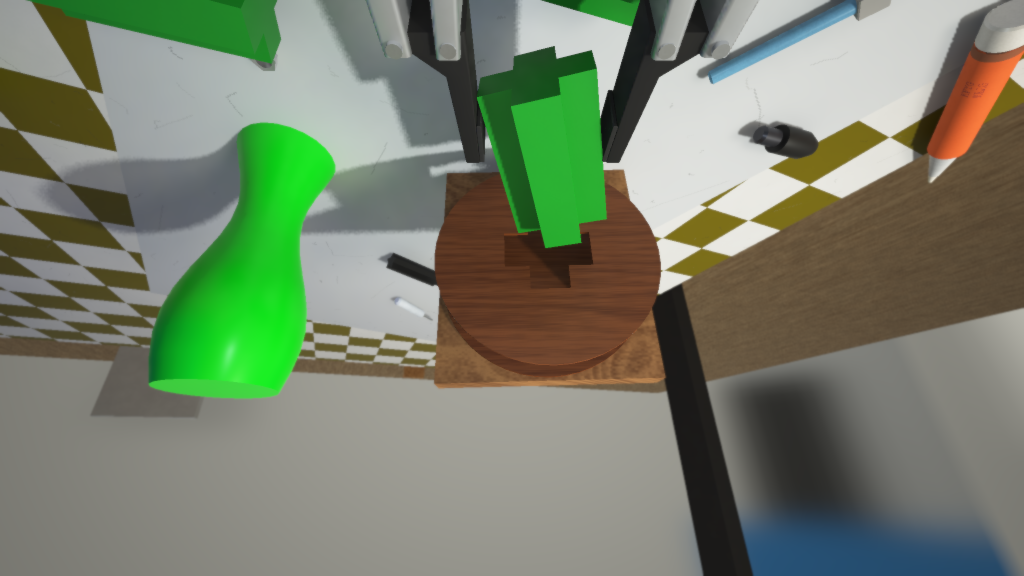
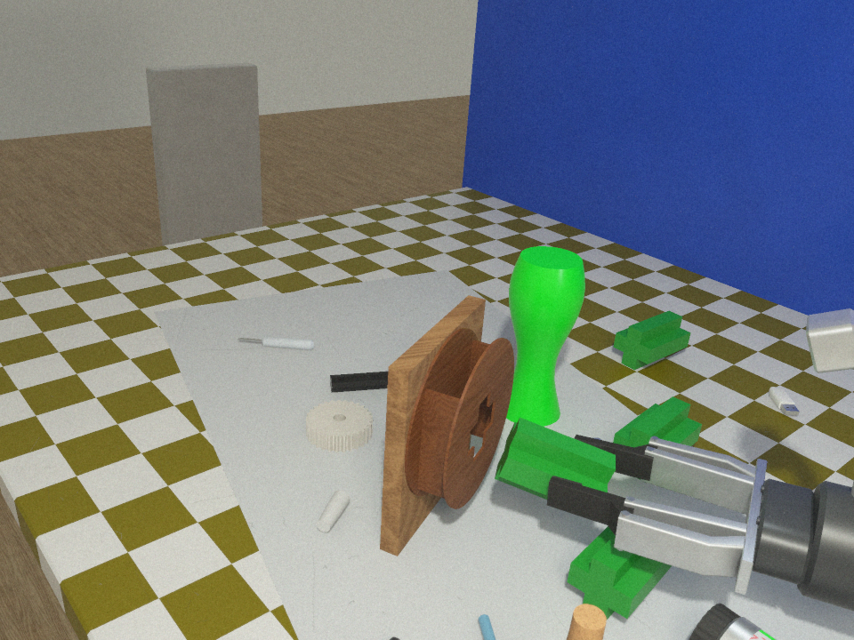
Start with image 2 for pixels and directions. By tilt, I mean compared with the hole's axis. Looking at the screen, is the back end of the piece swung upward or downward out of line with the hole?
downward
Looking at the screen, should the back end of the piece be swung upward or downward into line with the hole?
upward
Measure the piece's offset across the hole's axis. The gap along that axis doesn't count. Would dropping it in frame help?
No
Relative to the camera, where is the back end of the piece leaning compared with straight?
Away from the camera
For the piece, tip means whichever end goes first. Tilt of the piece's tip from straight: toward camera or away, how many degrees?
Toward, 19°
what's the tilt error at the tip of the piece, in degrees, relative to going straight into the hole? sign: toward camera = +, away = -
+19°
